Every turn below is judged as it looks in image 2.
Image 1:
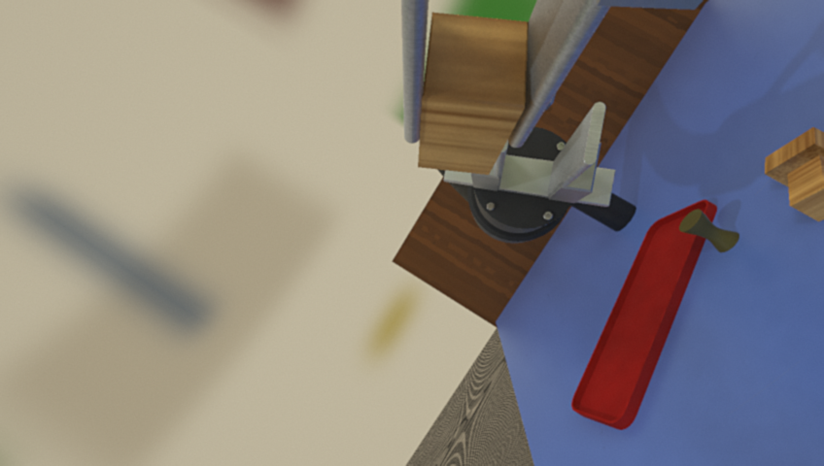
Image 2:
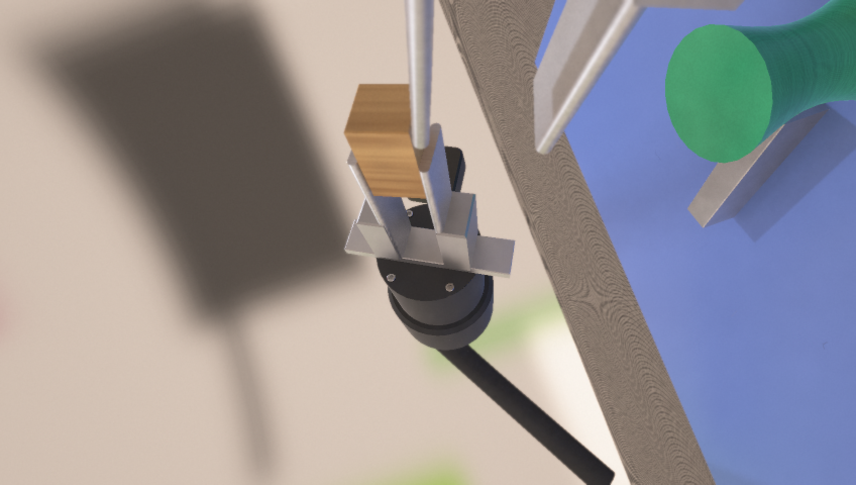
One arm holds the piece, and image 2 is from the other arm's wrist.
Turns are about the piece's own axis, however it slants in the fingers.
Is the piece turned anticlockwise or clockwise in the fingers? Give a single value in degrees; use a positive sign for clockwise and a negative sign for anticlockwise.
-4
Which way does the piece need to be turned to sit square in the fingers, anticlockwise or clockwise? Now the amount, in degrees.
4 degrees clockwise
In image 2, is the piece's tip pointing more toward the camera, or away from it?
Toward
